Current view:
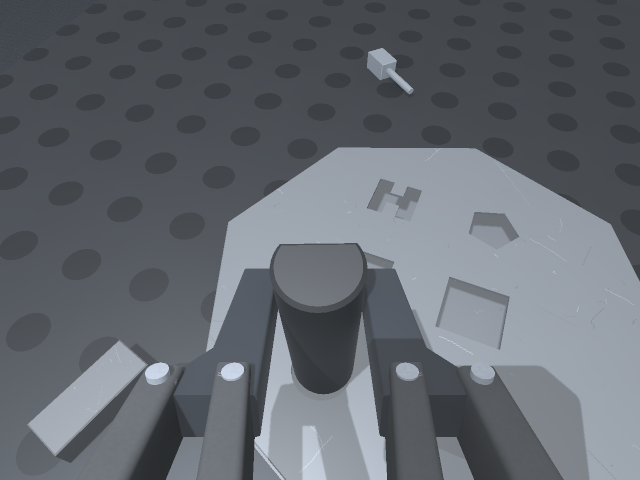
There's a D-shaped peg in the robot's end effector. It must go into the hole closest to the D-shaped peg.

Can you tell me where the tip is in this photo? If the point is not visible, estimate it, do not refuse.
(323, 363)
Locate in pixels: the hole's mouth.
(321, 369)
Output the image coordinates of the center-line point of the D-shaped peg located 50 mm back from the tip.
(320, 316)
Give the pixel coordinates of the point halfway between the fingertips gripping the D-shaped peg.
(319, 285)
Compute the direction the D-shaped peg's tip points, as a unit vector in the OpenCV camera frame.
[0.02, 0.54, 0.84]
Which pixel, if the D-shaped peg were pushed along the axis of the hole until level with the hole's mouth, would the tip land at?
(323, 366)
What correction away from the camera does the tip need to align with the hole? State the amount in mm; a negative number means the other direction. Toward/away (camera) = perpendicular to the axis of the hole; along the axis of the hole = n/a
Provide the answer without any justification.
-1.1
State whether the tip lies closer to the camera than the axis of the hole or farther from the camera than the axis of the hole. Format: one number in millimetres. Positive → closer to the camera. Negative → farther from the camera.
-1.1
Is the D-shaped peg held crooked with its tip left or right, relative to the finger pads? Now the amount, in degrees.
Right, 1 degree
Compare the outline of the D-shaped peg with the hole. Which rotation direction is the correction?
Clockwise
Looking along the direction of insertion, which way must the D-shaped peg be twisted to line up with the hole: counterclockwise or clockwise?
clockwise
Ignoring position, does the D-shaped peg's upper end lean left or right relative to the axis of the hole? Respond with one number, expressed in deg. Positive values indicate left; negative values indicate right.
1
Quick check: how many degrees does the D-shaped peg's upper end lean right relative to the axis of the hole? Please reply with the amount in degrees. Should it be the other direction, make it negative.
-1
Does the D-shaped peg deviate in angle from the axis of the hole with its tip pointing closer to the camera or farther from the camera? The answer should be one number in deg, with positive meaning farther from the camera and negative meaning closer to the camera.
4
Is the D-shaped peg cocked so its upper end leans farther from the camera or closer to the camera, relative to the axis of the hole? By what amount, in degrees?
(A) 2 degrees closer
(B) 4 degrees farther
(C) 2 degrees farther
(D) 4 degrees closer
D
